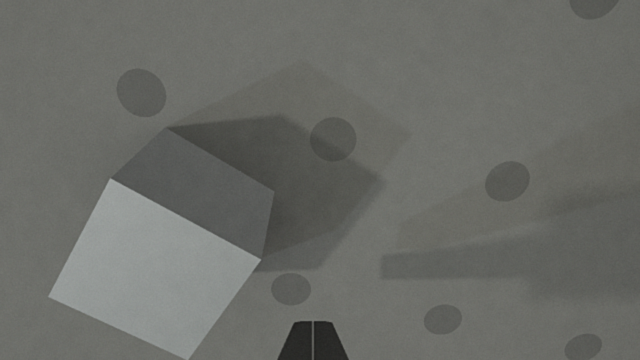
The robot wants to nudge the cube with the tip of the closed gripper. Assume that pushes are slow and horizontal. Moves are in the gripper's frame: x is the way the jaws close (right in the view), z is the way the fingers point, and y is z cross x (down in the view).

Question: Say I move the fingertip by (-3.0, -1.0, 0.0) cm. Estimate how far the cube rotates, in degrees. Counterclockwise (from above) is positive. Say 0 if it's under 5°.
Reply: -18

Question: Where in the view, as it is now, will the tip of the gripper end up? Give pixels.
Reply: (201, 304)

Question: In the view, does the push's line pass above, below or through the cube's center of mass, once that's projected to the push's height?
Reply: Below it
